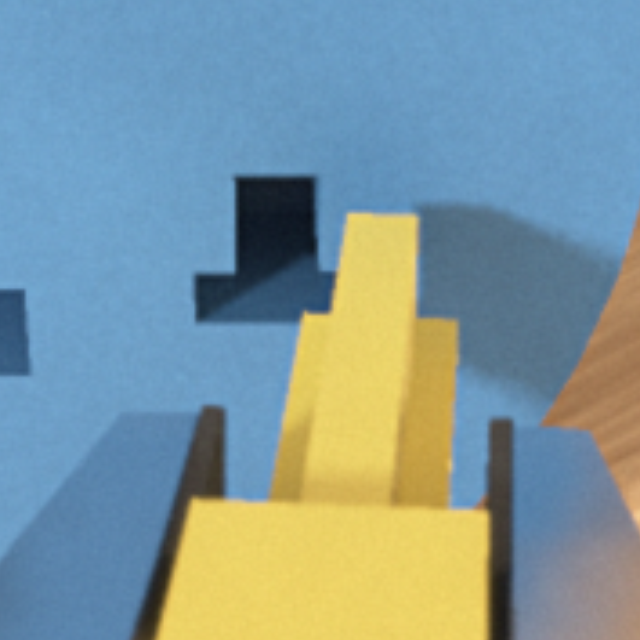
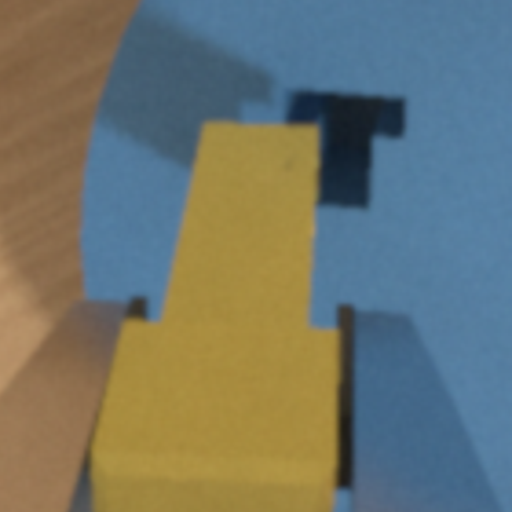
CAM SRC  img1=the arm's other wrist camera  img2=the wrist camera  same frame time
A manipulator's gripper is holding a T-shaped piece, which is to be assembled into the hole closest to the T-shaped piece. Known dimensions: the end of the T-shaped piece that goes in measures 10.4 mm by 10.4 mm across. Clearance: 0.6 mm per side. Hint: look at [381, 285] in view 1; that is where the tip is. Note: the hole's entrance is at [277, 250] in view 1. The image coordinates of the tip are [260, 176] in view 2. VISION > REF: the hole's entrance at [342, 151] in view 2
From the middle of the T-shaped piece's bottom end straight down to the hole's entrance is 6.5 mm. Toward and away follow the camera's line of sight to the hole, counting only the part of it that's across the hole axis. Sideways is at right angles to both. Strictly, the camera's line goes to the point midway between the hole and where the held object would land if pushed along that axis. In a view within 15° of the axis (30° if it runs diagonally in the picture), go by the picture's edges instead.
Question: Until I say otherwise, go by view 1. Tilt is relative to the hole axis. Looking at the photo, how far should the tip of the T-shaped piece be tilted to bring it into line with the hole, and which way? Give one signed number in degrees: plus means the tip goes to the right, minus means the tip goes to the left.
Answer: -6°

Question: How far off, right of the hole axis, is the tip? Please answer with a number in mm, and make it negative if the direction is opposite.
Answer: 6.8

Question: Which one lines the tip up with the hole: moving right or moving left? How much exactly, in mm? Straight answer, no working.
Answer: left, 6.8 mm

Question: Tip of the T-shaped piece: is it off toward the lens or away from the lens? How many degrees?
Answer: Away from the lens, 4°

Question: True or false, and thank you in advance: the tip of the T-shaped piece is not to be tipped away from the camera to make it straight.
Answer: True
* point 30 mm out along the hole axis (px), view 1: [286, 498]
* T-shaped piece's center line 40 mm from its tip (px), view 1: [339, 627]
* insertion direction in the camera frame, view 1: [-0.10, -0.51, 0.85]
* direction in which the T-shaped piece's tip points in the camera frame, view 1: [0.01, -0.46, 0.89]
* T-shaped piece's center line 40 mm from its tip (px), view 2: [230, 414]
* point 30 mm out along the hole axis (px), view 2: [297, 281]
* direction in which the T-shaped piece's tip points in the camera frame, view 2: [0.01, -0.46, 0.89]
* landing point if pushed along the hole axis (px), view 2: [271, 152]
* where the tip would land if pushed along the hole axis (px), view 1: [376, 240]

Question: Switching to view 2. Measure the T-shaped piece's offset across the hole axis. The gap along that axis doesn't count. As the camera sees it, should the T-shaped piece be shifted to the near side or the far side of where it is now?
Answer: the near side

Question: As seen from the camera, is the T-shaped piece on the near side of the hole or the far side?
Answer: far

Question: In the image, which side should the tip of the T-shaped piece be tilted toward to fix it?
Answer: Right

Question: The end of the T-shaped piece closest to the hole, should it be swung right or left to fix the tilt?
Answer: It should be swung right.
